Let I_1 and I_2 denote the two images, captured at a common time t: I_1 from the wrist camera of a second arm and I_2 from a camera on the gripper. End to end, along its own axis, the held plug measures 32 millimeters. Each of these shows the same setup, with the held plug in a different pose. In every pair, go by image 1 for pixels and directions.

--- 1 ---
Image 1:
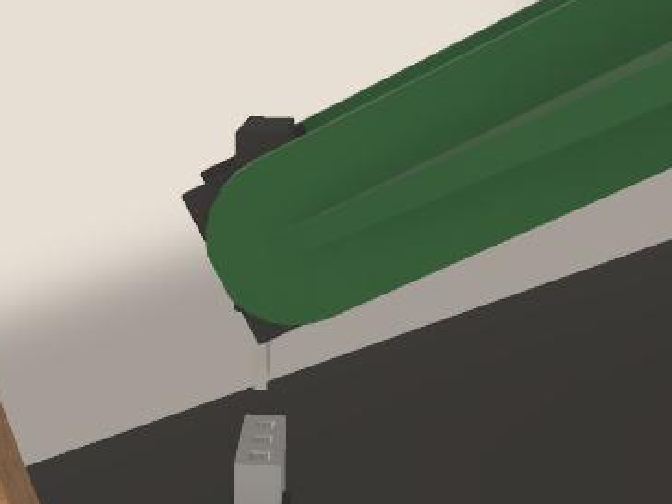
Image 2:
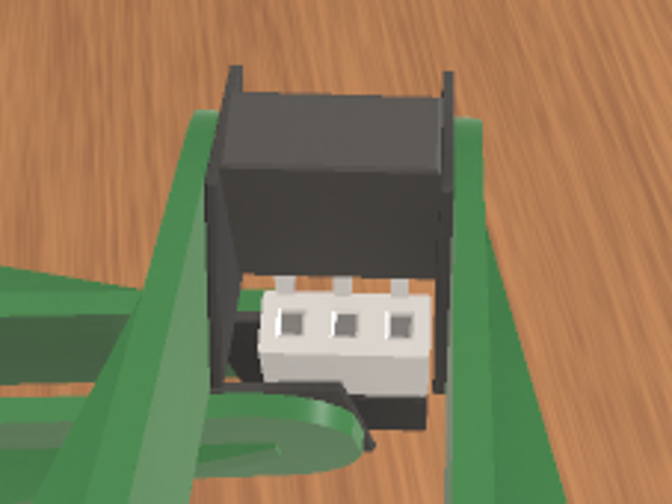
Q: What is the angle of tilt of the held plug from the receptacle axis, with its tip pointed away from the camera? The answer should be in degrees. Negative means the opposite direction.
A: 0

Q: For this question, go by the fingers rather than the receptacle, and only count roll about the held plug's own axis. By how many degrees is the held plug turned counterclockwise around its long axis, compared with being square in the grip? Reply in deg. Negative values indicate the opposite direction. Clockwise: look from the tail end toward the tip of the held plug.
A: 0

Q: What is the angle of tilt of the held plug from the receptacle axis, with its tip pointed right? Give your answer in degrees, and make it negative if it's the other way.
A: 0

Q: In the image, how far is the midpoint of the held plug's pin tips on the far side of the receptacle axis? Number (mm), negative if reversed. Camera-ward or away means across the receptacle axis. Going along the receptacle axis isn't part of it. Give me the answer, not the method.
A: 0.0

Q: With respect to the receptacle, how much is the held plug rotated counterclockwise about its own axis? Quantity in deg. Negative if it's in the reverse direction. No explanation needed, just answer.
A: 0

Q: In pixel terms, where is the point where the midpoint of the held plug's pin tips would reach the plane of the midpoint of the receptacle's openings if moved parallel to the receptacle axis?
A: (261, 438)

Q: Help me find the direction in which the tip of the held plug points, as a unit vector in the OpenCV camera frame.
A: [-0.03, 0.97, 0.23]

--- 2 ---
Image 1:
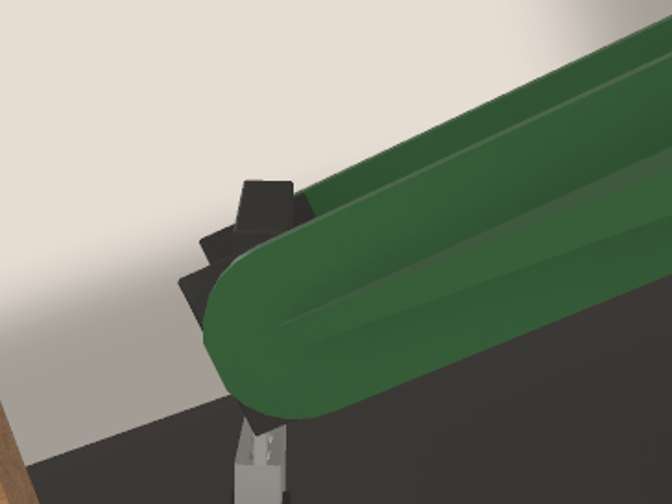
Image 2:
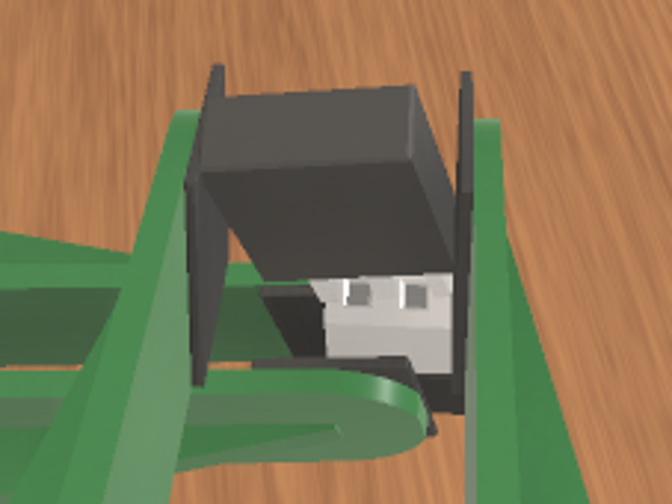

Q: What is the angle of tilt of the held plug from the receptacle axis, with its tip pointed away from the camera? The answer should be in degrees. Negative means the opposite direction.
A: 11

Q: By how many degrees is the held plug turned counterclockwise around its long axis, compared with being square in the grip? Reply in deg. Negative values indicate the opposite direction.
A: 0

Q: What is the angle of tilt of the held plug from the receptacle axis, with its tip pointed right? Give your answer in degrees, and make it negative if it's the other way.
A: 0

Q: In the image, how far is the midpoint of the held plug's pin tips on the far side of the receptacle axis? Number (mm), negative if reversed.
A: -2.6

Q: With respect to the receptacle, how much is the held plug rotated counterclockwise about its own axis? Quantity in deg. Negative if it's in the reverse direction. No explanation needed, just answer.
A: 1

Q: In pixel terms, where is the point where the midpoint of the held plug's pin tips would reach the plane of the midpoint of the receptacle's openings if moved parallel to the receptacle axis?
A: (262, 446)

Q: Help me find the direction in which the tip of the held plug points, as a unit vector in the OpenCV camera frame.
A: [-0.04, 0.91, 0.41]

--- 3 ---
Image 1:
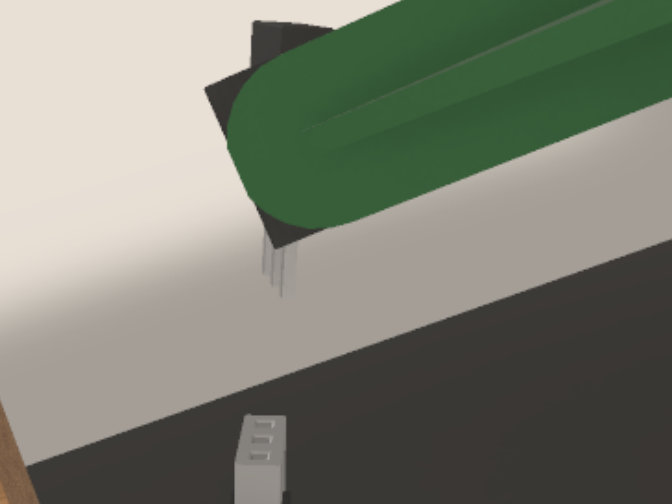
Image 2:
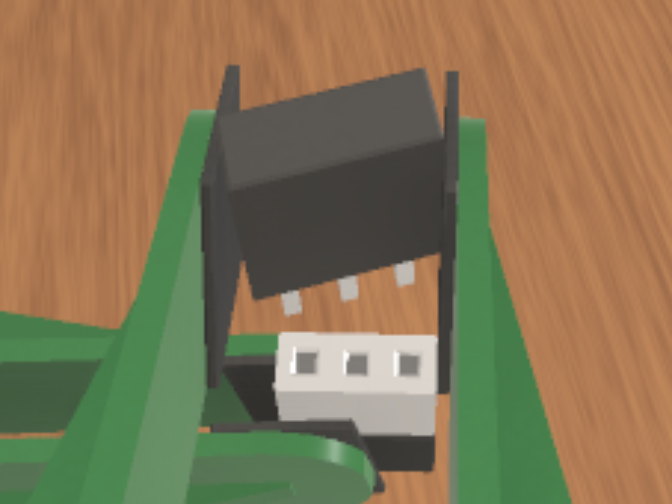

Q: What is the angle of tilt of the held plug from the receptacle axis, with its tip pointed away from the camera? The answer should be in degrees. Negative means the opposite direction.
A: 1

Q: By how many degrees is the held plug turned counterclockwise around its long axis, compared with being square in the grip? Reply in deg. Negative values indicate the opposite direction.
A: 16

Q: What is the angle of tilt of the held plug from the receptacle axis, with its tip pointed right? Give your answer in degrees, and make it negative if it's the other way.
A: -2

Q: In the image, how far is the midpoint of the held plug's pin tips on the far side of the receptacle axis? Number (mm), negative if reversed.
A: -0.2

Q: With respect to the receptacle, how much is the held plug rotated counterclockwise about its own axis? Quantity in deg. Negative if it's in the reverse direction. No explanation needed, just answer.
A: 16

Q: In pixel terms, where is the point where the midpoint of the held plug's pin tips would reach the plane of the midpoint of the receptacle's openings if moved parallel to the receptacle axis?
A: (274, 439)

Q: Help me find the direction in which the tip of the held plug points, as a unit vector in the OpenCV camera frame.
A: [-0.07, 0.97, 0.25]
